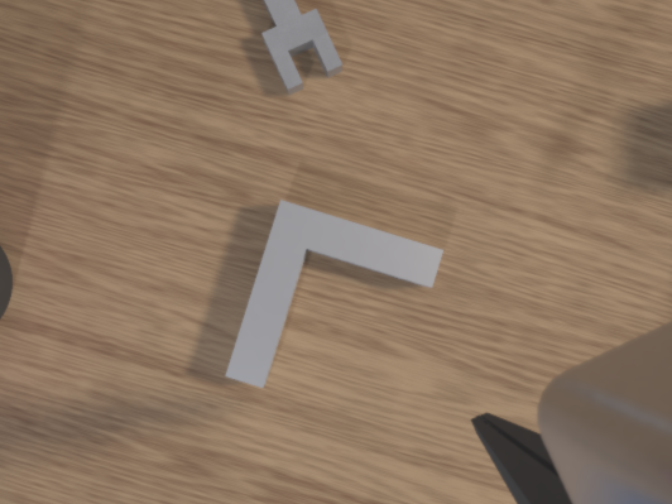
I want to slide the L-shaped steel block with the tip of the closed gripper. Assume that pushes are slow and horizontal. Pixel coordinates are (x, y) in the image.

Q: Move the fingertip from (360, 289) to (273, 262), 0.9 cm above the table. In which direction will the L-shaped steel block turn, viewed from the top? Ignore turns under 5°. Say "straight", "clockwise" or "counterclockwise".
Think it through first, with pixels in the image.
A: In the image, it goes mostly left.
The center of mass is at (315, 274).
The push's line passes through the center of mass.
Pushing left, through the center of mass, slides it with almost no turn.
Answer: straight
